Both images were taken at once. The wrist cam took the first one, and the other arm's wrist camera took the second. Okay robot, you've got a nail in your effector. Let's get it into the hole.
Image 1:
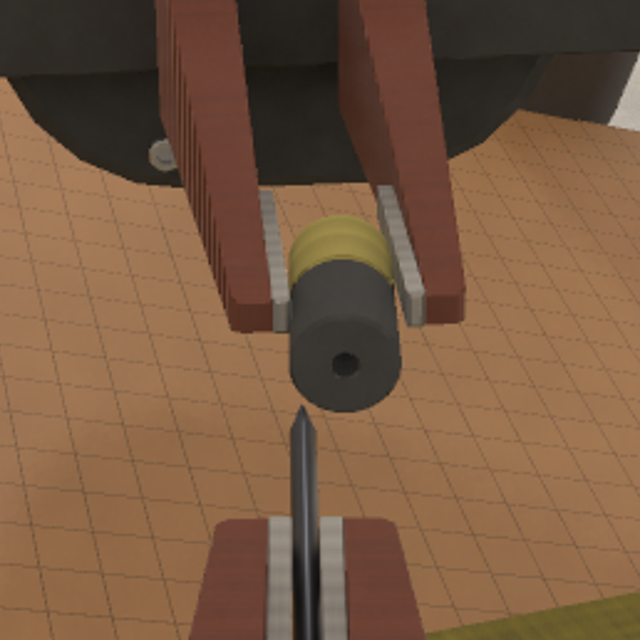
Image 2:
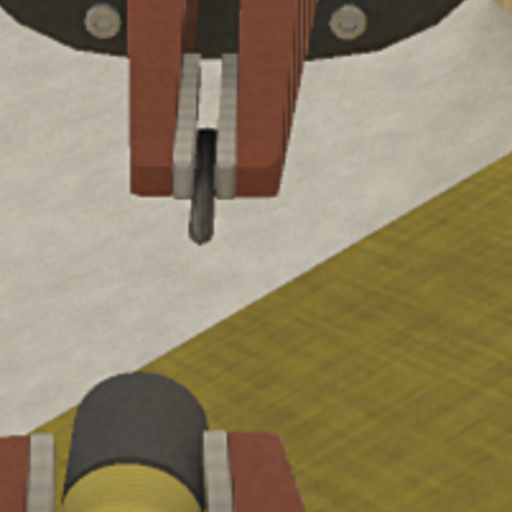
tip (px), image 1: x=302, y=405
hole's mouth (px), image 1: x=345, y=366
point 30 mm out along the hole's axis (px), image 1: x=353, y=541
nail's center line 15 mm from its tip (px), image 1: x=305, y=530
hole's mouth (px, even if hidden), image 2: x=141, y=426
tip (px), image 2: x=199, y=243
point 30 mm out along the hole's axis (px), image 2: x=159, y=249
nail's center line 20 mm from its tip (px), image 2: x=204, y=184
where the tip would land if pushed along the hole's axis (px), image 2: x=192, y=357
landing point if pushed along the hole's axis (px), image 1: x=301, y=305
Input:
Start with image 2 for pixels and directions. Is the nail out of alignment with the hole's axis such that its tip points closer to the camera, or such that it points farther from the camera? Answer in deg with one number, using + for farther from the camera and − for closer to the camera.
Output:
-12
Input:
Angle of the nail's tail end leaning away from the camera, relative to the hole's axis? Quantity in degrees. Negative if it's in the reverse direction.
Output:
+12
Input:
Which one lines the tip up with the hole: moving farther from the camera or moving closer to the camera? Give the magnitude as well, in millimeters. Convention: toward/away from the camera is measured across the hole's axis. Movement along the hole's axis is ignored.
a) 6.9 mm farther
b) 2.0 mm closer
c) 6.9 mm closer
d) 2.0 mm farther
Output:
a
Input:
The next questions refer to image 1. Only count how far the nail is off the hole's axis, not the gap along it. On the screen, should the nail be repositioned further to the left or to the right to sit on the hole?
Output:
It should be repositioned further to the right.
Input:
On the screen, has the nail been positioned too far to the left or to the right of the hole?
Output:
It has been positioned too far to the left.
